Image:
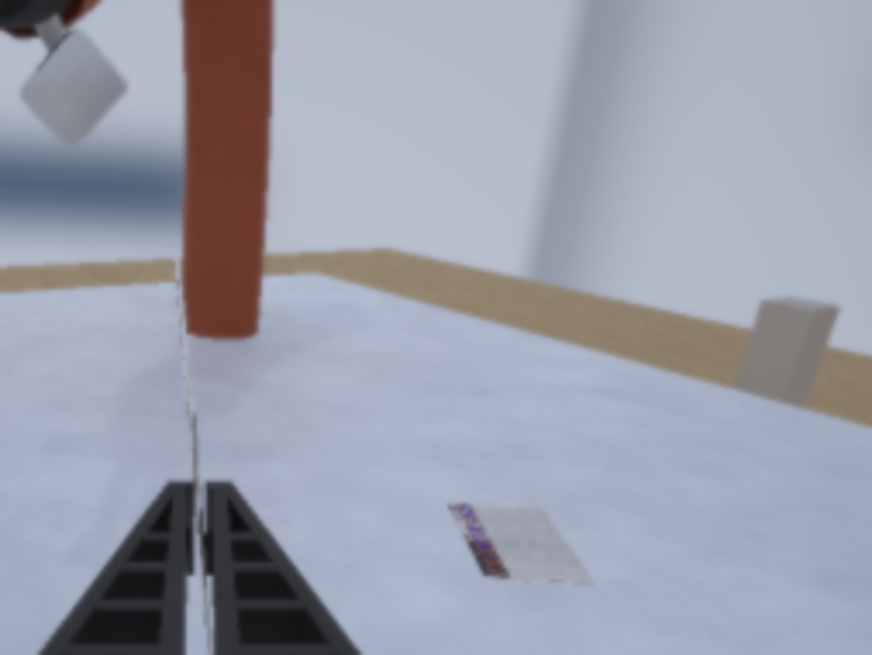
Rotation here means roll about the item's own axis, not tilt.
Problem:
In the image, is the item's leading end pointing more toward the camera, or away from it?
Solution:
away

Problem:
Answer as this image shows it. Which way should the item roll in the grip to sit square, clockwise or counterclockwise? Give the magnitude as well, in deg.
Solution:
3 degrees clockwise

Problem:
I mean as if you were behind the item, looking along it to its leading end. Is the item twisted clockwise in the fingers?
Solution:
no

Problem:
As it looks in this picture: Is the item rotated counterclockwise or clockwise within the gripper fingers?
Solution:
counterclockwise
